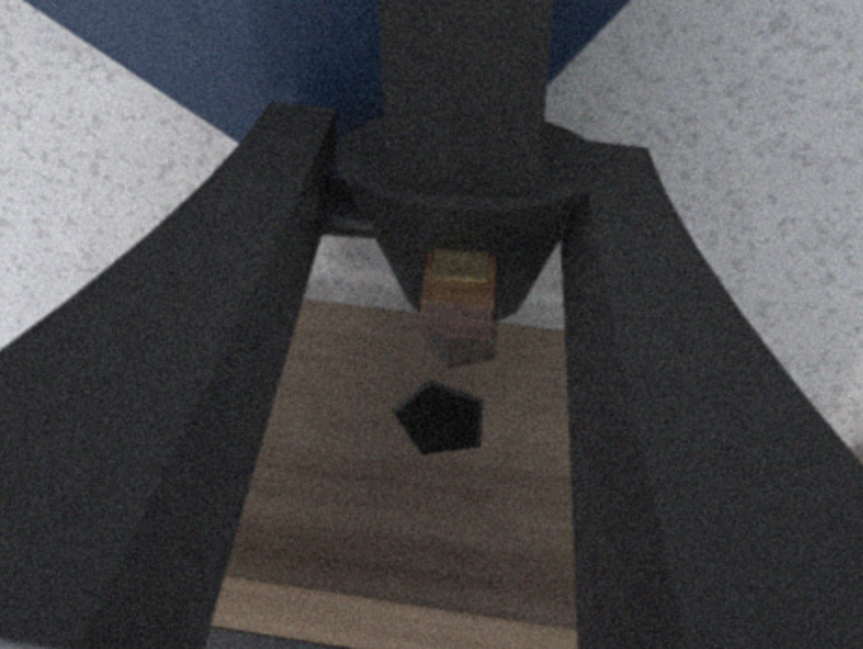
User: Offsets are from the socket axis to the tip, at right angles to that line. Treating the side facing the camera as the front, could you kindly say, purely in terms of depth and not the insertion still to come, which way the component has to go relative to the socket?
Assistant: Toward the front
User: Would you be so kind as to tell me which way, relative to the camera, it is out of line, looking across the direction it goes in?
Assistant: Away from the camera
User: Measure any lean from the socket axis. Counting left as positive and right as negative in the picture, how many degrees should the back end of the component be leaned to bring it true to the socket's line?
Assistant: -4°
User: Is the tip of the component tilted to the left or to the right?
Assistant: The tip is tilted to the right.
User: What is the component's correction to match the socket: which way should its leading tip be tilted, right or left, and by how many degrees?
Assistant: Left, 4 degrees
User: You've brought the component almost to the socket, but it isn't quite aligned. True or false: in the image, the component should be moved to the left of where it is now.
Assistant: True
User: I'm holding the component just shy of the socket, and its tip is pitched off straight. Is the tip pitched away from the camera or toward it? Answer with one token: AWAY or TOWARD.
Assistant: AWAY
